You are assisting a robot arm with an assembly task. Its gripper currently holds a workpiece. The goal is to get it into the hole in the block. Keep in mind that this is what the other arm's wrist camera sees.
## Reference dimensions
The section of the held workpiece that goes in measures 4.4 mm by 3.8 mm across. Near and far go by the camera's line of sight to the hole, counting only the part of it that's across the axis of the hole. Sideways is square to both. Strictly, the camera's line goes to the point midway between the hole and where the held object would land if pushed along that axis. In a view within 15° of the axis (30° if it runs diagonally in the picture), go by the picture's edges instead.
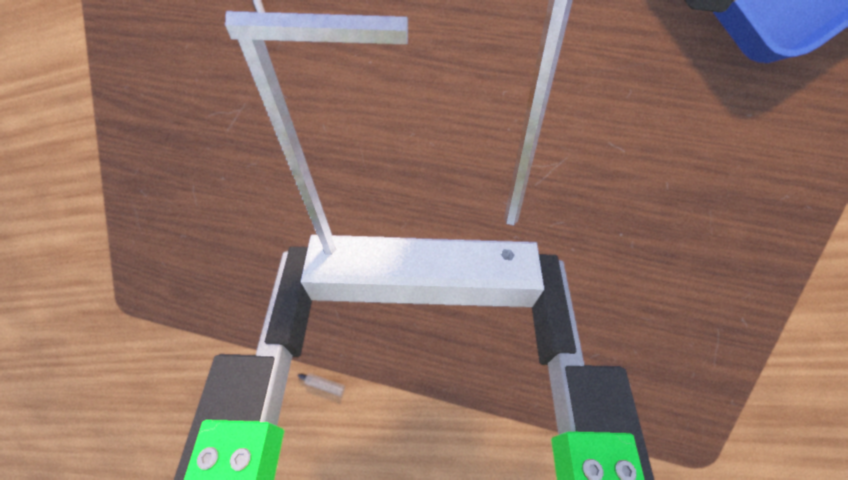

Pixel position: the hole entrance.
(507, 254)
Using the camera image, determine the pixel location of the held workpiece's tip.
(510, 220)
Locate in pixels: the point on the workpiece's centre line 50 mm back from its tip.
(546, 64)
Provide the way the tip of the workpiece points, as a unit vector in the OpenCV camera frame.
[0.02, 0.65, 0.76]
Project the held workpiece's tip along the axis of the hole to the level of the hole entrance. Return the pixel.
(506, 232)
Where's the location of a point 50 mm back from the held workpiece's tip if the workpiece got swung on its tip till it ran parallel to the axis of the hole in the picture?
(560, 82)
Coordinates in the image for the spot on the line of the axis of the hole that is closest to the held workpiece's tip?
(512, 243)
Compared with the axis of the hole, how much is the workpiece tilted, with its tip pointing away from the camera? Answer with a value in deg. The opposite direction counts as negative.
-7
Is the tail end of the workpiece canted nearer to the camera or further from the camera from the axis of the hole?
Further
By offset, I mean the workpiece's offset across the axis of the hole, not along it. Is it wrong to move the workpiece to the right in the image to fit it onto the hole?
No
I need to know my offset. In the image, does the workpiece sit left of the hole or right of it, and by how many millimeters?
Left of it, 3.0 mm
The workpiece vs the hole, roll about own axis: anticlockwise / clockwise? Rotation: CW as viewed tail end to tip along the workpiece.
Clockwise
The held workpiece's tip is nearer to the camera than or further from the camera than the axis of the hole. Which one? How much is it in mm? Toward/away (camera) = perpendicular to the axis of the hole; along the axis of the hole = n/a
Further, 8.3 mm
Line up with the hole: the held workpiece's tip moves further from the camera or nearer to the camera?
Nearer
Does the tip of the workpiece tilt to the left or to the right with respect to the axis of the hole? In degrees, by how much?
Right, 5 deg
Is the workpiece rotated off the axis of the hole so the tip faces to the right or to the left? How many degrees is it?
Right, 5 deg
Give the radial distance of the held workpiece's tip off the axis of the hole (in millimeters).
8.8 mm
